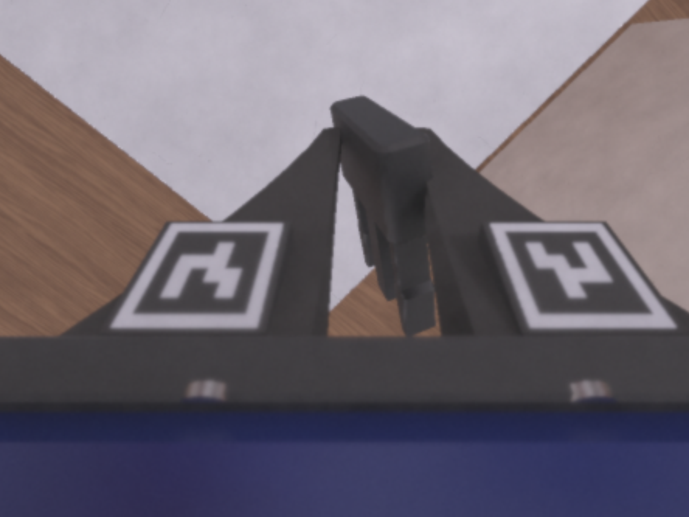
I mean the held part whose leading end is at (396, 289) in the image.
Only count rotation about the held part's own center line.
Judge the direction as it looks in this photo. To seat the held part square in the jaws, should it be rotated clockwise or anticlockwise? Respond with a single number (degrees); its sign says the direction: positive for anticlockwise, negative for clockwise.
-19
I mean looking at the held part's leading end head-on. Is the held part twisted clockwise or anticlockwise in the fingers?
Clockwise
